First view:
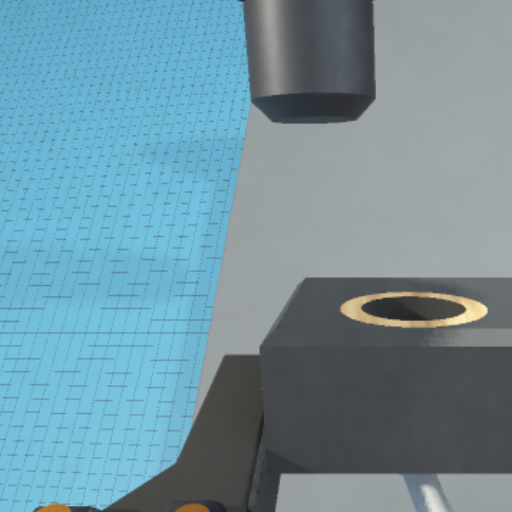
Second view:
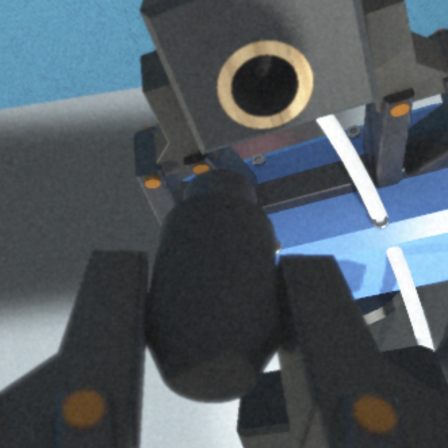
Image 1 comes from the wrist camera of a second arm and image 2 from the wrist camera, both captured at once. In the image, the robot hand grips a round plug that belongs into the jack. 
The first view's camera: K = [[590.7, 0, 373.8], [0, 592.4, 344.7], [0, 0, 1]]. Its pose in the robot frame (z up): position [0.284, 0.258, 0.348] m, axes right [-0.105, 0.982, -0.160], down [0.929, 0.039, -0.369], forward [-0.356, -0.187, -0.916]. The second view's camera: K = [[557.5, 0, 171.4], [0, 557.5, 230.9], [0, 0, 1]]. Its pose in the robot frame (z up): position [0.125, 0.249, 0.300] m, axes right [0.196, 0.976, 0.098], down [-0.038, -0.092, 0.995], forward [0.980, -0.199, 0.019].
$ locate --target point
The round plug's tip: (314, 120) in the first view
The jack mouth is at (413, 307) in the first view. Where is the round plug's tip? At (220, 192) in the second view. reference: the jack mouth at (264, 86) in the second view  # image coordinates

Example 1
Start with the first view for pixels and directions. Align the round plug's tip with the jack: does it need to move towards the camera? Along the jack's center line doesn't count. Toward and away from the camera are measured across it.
No
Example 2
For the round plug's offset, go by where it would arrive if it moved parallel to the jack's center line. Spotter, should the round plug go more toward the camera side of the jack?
No
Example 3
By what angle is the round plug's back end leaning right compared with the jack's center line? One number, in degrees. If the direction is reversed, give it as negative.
-2
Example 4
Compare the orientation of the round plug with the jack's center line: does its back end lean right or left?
Left
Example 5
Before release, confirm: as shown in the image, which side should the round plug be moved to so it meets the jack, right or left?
Right
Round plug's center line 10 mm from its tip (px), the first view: (309, 25)
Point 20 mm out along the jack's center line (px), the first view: (416, 158)
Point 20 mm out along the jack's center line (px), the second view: (269, 134)
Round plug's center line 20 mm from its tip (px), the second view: (215, 261)
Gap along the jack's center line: 24.2 mm
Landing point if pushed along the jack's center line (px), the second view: (221, 130)
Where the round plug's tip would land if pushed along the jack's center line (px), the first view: (320, 320)
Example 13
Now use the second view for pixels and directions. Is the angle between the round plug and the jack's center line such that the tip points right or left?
Right
